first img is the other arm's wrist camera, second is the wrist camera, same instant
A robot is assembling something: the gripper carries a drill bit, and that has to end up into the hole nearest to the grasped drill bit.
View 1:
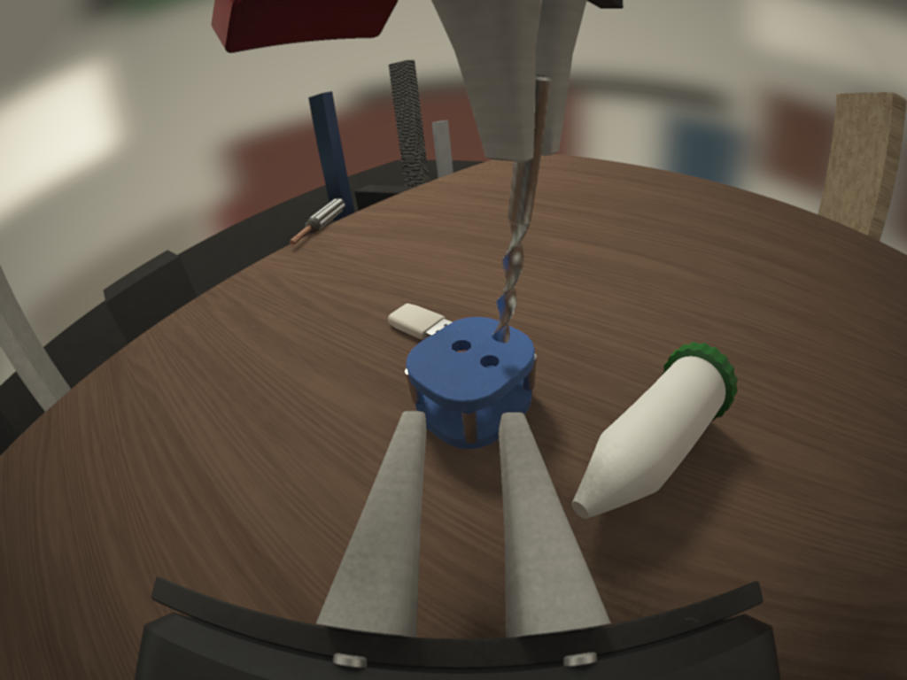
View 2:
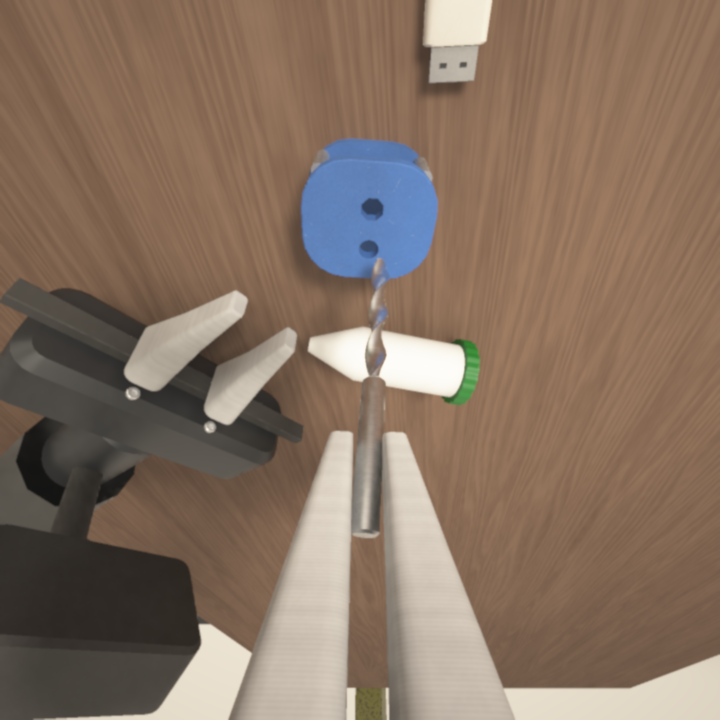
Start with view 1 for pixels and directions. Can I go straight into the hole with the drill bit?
No. Swing the drill bit's back end 7° to the left and 10° further from the camera, pivoting on its leading end. Move the drill bit 0.40 cm to the left and 0.25 cm nearer to the camera. Then guide it straight in.
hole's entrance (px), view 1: (489, 361)
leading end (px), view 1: (500, 339)
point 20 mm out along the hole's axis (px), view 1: (487, 315)
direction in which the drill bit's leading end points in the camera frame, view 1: [-0.02, 0.67, 0.75]
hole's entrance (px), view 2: (368, 249)
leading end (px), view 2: (381, 264)
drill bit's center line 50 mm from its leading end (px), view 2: (373, 389)
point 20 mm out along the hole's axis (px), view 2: (369, 278)
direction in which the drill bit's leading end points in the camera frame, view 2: [0.08, -0.81, 0.58]
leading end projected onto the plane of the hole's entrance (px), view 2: (380, 253)
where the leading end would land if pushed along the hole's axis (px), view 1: (500, 356)

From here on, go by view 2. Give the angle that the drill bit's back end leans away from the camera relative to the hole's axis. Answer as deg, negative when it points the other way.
+12

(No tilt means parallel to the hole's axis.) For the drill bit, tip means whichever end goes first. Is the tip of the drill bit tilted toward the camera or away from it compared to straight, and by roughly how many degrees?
Toward the camera, 12°
